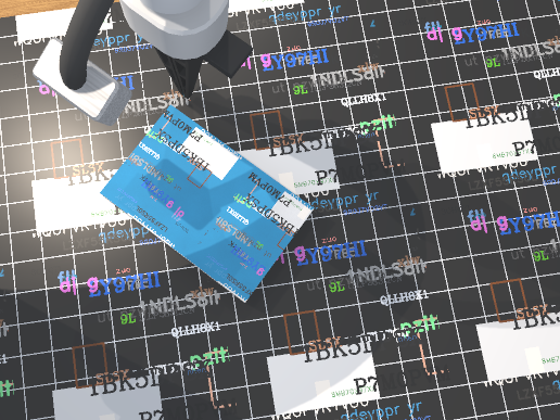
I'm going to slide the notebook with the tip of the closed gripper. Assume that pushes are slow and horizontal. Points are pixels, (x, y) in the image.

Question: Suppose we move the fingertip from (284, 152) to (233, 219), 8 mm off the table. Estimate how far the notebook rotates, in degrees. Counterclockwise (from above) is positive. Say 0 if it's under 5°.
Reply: -21
